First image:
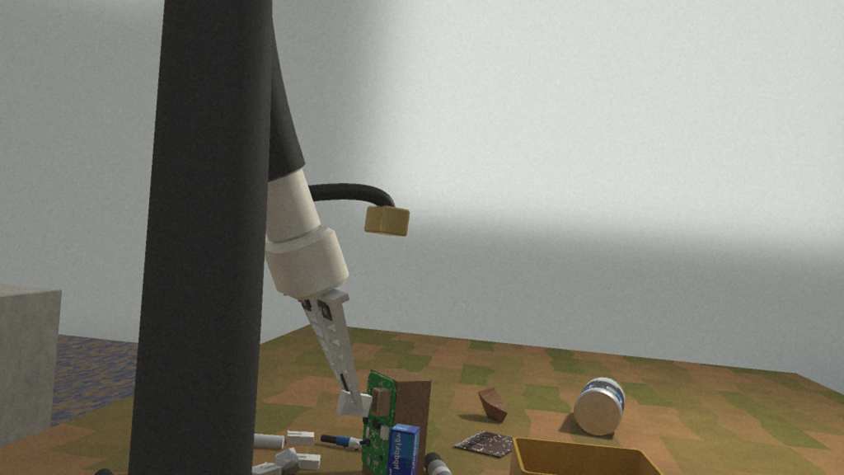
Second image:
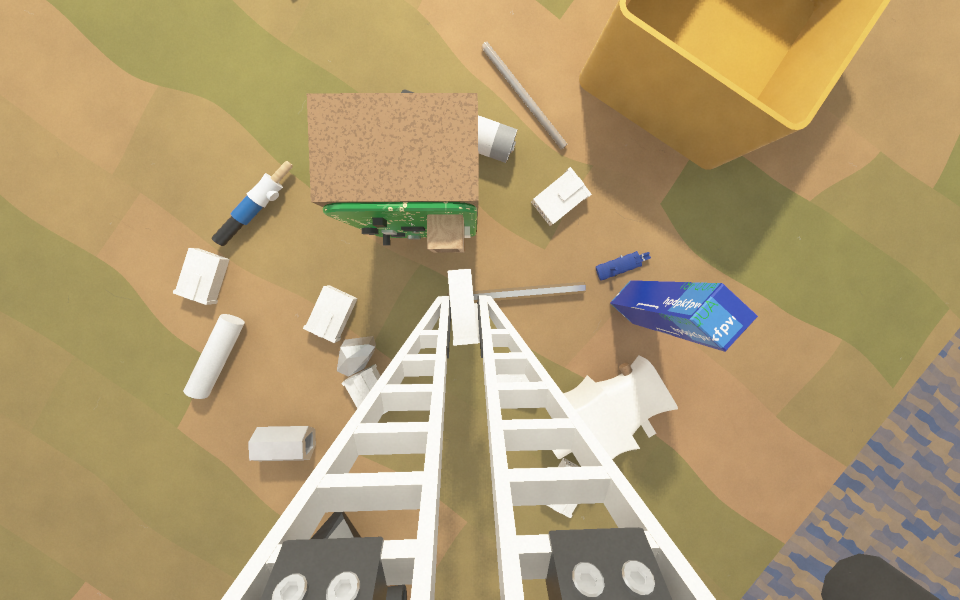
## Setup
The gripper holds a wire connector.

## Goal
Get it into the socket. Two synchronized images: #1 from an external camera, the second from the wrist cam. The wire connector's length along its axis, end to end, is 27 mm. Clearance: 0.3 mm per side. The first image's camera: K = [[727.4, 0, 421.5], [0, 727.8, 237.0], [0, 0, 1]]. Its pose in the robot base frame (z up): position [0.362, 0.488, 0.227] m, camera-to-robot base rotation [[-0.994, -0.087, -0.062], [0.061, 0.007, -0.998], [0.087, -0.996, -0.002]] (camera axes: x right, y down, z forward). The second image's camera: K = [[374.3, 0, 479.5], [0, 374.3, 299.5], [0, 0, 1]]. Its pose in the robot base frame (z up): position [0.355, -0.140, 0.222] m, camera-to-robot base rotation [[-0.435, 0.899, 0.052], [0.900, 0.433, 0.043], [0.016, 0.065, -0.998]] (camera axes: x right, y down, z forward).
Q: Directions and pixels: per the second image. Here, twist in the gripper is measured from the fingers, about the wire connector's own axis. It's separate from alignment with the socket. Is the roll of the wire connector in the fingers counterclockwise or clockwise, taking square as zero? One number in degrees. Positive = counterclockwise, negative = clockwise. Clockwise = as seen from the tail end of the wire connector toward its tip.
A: 0
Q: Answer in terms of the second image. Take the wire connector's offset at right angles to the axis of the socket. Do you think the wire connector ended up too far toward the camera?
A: No
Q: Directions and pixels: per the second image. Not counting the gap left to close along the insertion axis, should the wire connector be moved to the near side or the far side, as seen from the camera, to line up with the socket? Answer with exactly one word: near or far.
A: near
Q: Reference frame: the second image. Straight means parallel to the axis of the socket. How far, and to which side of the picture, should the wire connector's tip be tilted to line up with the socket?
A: 4° to the right
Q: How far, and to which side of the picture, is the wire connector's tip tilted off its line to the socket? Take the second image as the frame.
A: 4° to the left
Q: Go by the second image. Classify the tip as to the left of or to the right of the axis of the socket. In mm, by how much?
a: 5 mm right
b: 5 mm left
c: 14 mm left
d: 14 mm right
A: a
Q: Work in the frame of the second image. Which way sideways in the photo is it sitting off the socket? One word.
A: right
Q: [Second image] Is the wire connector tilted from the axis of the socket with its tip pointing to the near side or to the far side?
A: far side
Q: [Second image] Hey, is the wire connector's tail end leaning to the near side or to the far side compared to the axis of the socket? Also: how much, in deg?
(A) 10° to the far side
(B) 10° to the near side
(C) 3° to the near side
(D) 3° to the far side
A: B
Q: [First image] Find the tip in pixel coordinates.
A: (367, 405)
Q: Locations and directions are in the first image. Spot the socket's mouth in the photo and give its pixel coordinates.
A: (374, 402)
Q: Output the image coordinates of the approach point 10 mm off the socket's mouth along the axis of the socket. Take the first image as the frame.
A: (364, 402)
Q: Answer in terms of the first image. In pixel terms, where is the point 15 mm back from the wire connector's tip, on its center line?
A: (353, 403)
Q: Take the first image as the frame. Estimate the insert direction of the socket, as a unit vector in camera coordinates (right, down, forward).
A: [0.86, 0.07, 0.50]
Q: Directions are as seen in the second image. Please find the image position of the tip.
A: (459, 273)
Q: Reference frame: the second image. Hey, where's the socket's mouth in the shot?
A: (447, 250)
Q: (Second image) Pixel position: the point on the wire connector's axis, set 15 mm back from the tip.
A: (463, 311)
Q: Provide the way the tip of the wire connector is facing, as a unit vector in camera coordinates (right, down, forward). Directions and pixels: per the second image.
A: [-0.09, -0.99, 0.10]
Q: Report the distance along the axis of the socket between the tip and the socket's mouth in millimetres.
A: 9 mm
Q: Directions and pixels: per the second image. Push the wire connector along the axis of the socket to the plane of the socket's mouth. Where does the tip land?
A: (459, 250)
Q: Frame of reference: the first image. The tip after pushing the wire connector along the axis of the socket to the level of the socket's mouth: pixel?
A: (376, 405)
